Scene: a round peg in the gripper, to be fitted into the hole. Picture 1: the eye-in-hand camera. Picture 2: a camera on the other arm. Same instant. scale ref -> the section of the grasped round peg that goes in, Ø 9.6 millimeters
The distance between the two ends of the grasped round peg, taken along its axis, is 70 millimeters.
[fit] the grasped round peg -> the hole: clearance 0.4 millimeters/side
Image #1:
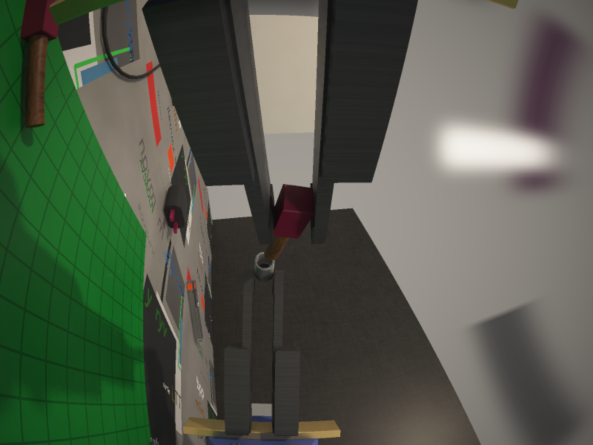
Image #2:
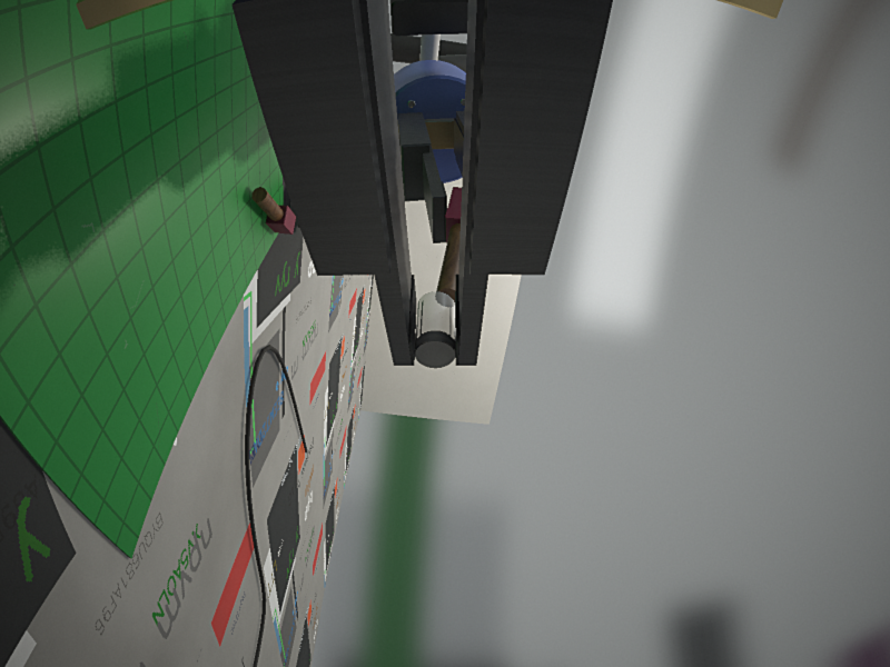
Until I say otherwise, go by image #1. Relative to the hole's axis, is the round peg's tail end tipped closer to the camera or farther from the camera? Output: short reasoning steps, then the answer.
Tip at (271, 253)
50 mm back along its center line: (288, 218)
If it were straight, that would be at (274, 211)
The difference has a component of 5.8 px closer to the camera
At about 1.75 px/mm, that's 5.8 / 1.75 = 3.3 mm
Its tail end leans asin(3.3 / 50) = 4° that way, so its tip points farther from the camera
=> closer

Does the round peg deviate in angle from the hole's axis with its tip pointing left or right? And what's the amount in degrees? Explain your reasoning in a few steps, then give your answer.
Tip at (271, 253)
50 mm back along its center line: (288, 218)
If it were straight, that would be at (274, 211)
The difference has a component of 14.0 px right
At about 2.05 px/mm, that's 14.0 / 2.05 = 6.8 mm
Its tail end leans asin(6.8 / 50) = 8° that way, so its tip points left
=> 8 degrees left

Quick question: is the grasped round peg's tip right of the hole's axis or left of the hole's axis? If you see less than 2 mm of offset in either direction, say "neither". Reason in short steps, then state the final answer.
Tip at (271, 253), hole at (264, 260)
Gap along the axis ≈ 6.9 mm
Pushed straight in, it lands at (271, 257)
Its miss has a component of 6.4 px right
Scale that way ≈ 1.54 px/mm
Offset = 6.4 / 1.54 = 4.2 mm
=> right

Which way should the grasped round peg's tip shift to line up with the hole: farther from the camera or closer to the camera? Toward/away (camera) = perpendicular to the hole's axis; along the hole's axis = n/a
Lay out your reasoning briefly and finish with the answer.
Image #1: tip at (271, 253), hole at (264, 260)
Image #2: tip at (448, 297), hole at (436, 305)
Let g be the gap along the axis, d the offset away from image #1's camera, and s the offset to the right in image #1
s ≈ 4.2 mm
In image #1 it looks 4.9 mm out along the axis: 0.39 g + 0.92 d - 0.02 s = 4.9
In image #2 it looks 2.8 mm out along the axis: 0.65 g - 0.76 d + 0.04 s = 2.8
Solving: g = 6.9 mm, d = 2.5 mm
=> closer
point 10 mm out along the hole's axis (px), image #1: (264, 254)
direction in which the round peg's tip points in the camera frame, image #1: [-0.24, 0.43, 0.87]
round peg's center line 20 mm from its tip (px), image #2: (454, 263)
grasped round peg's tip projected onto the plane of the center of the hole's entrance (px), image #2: (448, 310)
